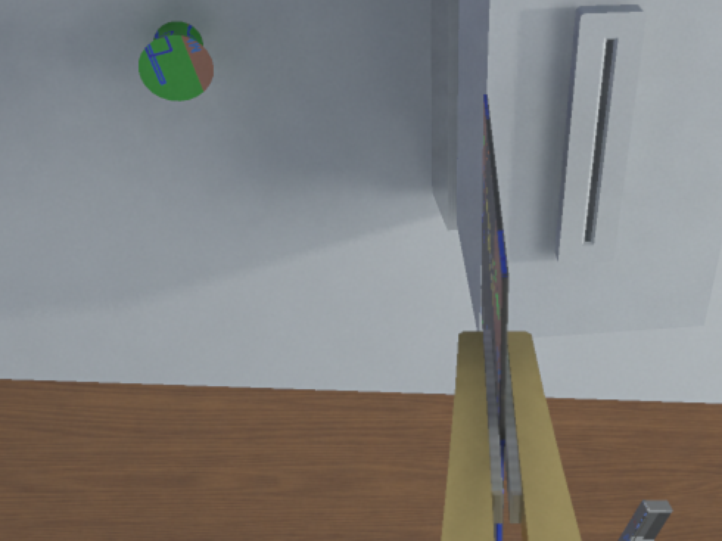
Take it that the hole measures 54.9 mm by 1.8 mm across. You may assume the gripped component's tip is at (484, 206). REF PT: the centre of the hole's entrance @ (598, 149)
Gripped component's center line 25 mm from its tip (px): (487, 254)
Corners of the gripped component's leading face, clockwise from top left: (483, 100), (487, 100), (484, 303), (481, 303)
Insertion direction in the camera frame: [-0.11, -0.53, 0.84]
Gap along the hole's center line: 6 mm
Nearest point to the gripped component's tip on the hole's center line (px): (605, 163)
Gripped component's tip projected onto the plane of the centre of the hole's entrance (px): (480, 191)
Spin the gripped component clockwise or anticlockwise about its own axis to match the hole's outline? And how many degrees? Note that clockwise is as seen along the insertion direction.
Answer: 0°
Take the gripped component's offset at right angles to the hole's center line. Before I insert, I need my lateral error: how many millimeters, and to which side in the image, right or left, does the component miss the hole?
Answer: 30 mm, left
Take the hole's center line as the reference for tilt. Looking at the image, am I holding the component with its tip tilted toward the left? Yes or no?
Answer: No
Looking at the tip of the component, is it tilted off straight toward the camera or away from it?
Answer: Away
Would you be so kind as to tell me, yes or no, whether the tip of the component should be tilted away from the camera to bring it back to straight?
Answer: No
